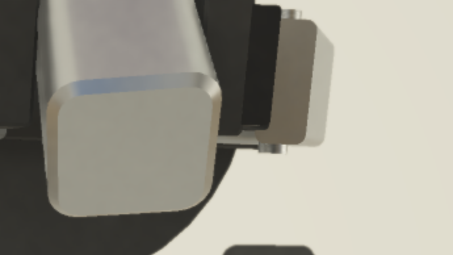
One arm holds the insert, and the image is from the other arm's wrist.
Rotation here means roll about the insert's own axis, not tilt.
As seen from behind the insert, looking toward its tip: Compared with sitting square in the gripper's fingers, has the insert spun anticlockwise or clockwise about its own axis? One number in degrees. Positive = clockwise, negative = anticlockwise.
8
